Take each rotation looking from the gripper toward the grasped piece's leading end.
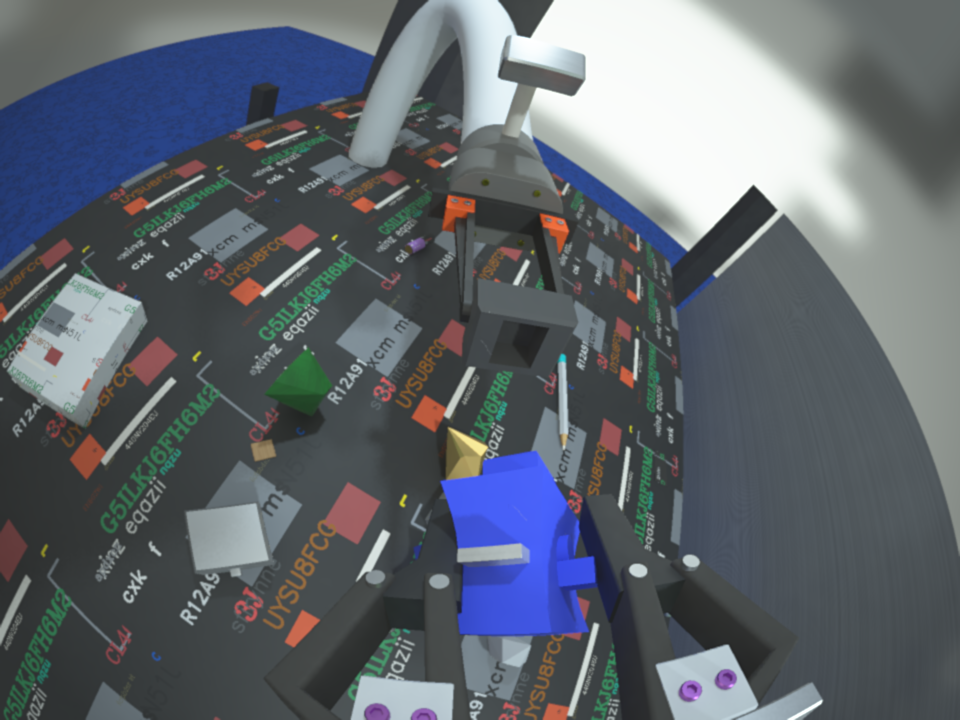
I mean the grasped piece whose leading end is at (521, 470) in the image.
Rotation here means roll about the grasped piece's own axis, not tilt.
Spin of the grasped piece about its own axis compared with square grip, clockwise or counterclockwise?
Counterclockwise

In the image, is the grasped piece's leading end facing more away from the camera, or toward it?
Away
